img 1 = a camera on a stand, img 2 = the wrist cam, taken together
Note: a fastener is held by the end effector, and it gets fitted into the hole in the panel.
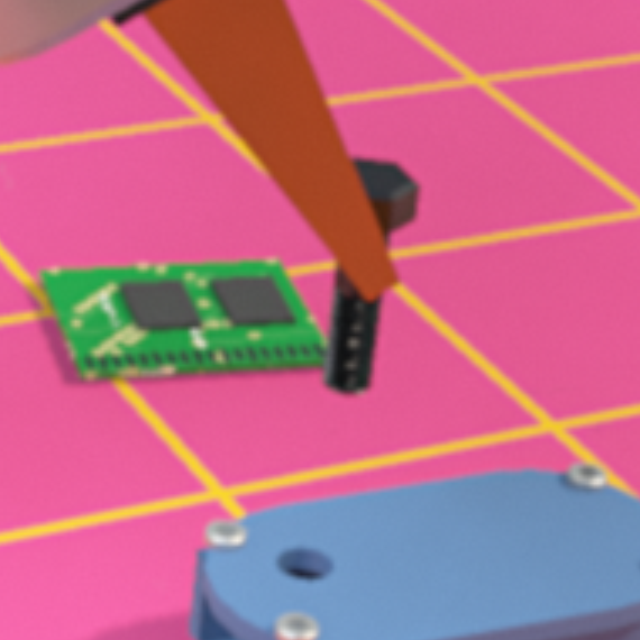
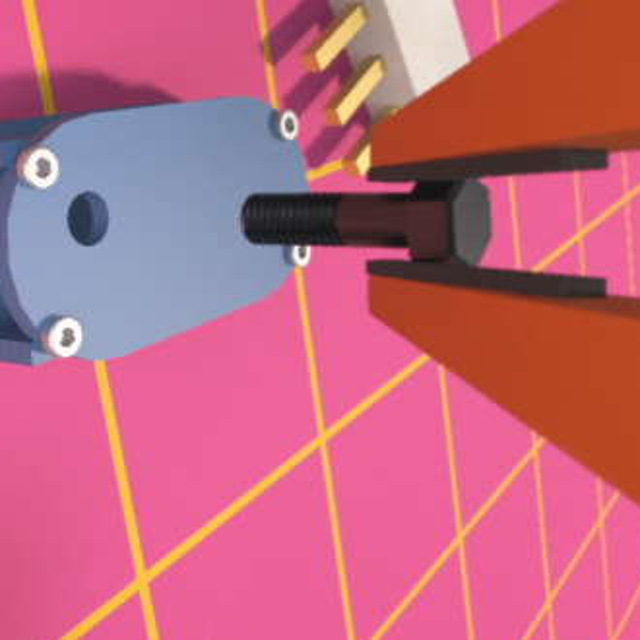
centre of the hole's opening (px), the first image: (304, 564)
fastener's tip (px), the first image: (346, 384)
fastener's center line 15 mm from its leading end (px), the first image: (360, 268)
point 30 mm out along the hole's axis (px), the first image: (331, 343)
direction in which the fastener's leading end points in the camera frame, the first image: [-0.07, 0.86, 0.51]
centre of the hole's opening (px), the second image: (88, 218)
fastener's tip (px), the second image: (255, 218)
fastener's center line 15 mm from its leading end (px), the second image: (369, 220)
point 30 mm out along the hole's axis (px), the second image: (282, 221)
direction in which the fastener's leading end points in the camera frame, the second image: [-0.82, -0.02, 0.57]
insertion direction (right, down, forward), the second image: [-0.82, -0.02, 0.57]
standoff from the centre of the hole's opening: 24 mm
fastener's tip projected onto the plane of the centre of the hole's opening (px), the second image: (103, 217)
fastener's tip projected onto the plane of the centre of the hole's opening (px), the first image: (324, 561)
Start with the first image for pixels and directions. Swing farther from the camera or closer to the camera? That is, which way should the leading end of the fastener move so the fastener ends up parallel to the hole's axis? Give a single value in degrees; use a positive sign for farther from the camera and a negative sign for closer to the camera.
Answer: 0.0
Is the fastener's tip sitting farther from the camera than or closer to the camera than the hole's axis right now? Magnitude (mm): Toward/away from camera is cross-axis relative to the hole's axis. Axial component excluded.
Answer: 1 mm farther
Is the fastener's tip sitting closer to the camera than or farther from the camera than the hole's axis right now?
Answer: farther
